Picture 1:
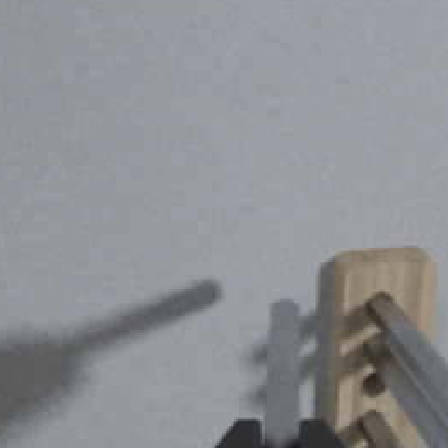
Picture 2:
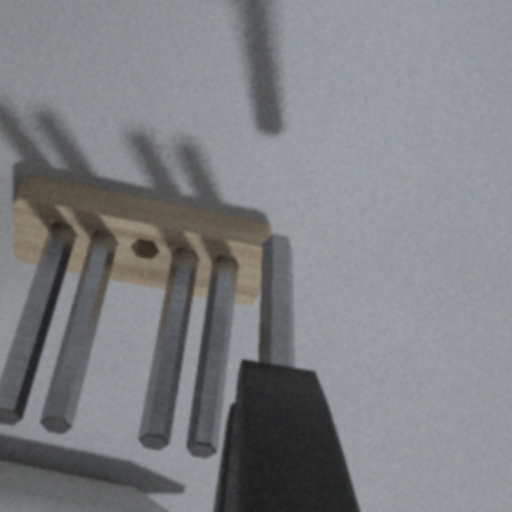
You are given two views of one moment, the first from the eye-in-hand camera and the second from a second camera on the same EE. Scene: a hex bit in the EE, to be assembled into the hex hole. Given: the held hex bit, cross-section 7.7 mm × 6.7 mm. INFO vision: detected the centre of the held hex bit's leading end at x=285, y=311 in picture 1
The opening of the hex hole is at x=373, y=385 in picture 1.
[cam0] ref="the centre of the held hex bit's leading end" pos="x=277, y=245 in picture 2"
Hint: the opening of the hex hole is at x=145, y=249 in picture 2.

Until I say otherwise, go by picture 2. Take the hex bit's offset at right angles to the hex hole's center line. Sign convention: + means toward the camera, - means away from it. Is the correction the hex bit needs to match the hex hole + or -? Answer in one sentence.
The correction is -.

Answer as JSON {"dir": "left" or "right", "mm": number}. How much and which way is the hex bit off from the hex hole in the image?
{"dir": "right", "mm": 34.5}

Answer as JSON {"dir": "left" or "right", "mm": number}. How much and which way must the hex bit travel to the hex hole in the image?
{"dir": "left", "mm": 34.5}

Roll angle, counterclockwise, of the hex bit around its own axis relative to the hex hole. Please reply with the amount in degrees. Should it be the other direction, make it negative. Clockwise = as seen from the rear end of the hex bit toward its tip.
-0.5

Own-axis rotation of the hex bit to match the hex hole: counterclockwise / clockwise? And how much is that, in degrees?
0.5 degrees counterclockwise

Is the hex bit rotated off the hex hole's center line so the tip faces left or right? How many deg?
0.3 degrees left

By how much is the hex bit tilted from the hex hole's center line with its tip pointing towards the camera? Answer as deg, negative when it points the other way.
-14.4

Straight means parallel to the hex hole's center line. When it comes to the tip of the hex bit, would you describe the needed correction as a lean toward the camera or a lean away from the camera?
Toward
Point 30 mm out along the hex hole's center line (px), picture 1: x=411, y=441
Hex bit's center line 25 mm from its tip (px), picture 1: x=283, y=361
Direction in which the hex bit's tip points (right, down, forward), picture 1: [0.02, -0.54, 0.84]
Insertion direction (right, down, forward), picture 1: [-0.23, -0.52, 0.82]
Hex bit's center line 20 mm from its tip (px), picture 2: x=277, y=289
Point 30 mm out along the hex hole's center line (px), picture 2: x=127, y=328
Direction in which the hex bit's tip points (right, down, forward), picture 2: [0.01, -0.58, 0.81]
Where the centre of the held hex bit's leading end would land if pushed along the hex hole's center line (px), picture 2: x=281, y=194
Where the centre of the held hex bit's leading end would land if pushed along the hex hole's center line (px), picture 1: x=266, y=280
